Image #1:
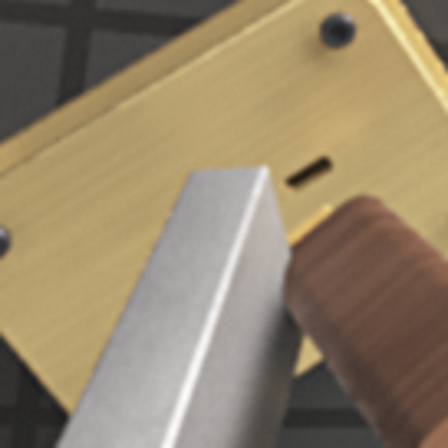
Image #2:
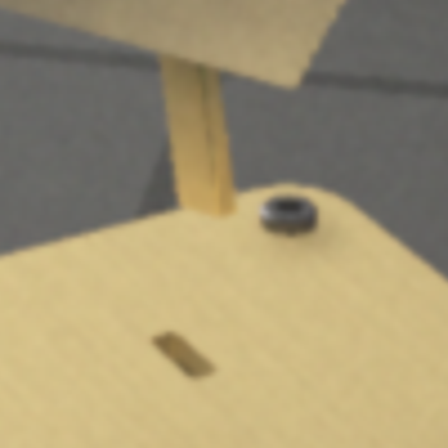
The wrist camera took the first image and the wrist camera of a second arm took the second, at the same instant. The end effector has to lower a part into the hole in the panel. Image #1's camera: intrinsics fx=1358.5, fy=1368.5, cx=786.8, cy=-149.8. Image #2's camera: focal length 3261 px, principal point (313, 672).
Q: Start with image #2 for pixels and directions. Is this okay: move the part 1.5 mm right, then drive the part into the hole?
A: No. That move goes the wrong way. Swing the part's back end 8° right and 14° toward the camera, pivoting on its tip. Move the part 1.5 mm left. Then slide it straight in.

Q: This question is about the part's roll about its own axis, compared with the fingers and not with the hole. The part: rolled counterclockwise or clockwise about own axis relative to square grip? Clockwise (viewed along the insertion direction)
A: counterclockwise

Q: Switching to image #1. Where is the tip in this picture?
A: (309, 225)

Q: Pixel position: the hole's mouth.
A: (308, 175)

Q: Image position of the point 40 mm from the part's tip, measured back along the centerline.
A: (417, 344)

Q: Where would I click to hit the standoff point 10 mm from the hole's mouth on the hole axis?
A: (305, 211)

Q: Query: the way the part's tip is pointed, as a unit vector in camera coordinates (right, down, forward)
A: [-0.53, -0.02, 0.85]

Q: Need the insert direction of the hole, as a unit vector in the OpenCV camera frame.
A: [-0.31, -0.17, 0.94]

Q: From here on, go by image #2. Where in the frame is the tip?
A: (208, 209)

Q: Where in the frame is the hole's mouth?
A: (183, 355)

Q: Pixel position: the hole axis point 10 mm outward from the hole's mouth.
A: (184, 218)

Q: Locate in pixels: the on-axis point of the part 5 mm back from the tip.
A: (198, 132)

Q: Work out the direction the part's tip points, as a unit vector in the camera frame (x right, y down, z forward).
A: [0.12, 0.92, 0.38]

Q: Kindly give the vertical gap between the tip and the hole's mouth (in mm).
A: 10.4 mm

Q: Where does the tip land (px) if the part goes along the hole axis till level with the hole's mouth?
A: (206, 352)

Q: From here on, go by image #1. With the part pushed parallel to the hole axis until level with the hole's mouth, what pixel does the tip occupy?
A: (311, 187)
